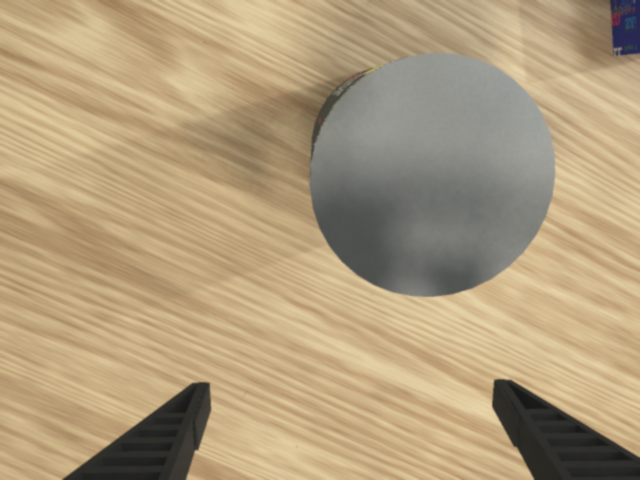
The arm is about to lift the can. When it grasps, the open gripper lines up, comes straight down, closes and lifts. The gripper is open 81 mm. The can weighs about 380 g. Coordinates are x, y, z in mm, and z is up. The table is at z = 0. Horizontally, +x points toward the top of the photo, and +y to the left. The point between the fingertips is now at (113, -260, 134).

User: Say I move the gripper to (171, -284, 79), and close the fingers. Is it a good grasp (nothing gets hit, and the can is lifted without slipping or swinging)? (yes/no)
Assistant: yes

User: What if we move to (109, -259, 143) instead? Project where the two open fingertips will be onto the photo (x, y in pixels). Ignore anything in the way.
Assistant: (202, 426) and (498, 423)

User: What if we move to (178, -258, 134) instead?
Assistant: (192, 170) and (506, 168)

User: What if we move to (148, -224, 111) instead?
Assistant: (99, 258) and (362, 255)
